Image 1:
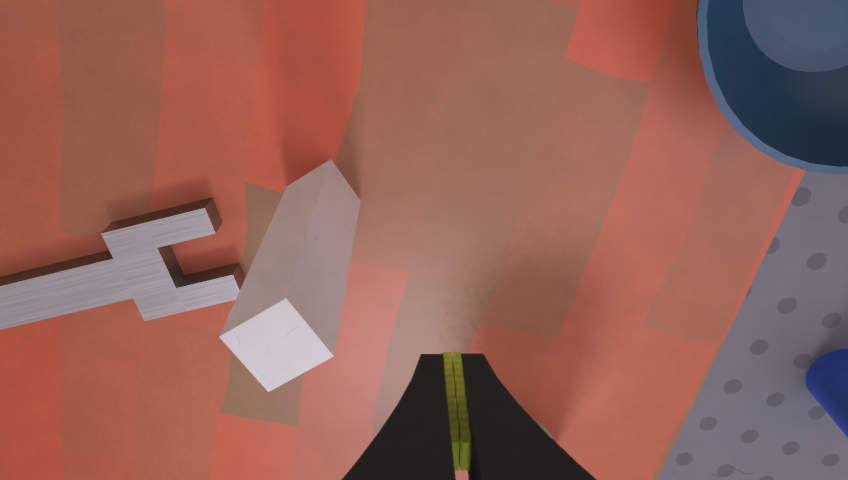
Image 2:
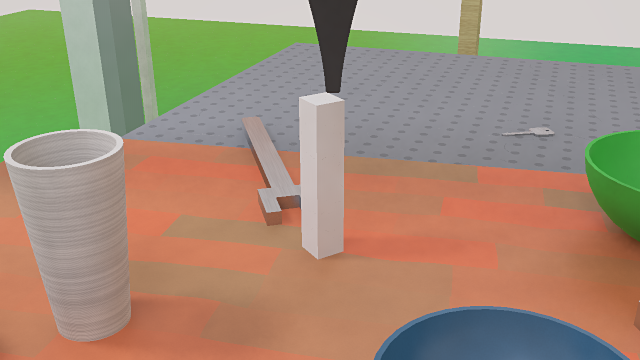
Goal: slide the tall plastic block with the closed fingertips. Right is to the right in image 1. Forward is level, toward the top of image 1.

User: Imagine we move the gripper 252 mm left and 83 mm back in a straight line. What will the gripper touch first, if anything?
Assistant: Nothing
